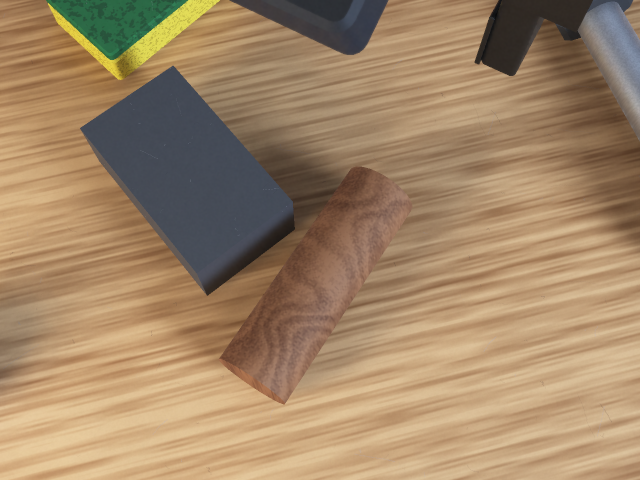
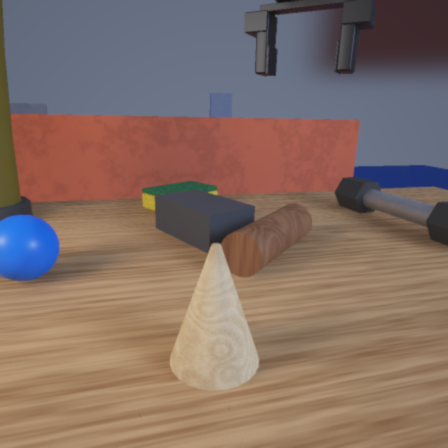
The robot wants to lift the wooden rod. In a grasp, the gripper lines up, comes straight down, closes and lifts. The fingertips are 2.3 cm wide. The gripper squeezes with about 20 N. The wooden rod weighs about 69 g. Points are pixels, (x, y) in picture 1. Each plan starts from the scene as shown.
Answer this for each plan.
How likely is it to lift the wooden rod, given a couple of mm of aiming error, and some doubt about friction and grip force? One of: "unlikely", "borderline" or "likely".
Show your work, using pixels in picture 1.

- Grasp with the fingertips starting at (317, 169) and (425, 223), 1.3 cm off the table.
Way in: clear.
The fingers overlap it by 2.3 cm from their tips.
Width at the pads: 3.6 cm
Once gripped, the pads press on it head-on.
Weight: about 69 g
Center of mass: (318, 281), 5.2 cm horizontally from the middle of where it's gripped
The pads can hold that.
Answer: likely

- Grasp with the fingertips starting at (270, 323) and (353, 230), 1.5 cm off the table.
Way in: a finger hits the wooden rod at (280, 327).
Answer: unlikely
